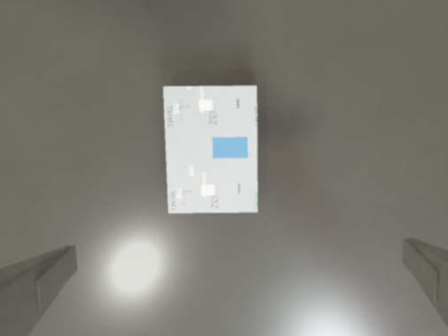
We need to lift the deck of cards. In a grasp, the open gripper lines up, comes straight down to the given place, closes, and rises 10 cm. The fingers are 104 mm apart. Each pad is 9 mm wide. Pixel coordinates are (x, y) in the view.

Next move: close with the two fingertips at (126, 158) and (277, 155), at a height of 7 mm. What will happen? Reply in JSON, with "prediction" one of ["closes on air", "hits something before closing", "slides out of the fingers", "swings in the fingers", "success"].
{"prediction": "success"}
